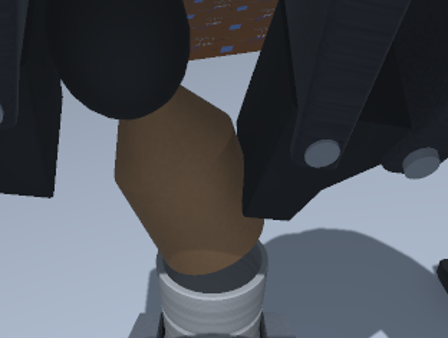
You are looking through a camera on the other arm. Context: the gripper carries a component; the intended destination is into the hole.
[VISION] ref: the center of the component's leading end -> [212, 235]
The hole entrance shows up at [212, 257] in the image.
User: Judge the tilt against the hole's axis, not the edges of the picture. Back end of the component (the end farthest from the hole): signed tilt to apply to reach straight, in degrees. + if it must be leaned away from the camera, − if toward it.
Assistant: 2°
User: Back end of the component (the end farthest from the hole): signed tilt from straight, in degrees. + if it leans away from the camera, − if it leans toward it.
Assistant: -2°
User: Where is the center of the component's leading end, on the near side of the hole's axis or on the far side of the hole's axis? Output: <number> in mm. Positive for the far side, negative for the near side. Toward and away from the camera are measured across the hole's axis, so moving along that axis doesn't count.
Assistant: -2
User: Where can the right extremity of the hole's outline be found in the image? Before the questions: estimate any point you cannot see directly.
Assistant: [261, 257]
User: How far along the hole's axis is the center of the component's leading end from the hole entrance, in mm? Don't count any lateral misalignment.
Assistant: 8 mm
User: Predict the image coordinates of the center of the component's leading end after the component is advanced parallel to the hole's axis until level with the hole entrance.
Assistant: [212, 264]
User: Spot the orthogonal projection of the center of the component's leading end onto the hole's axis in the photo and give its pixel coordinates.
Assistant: [212, 227]
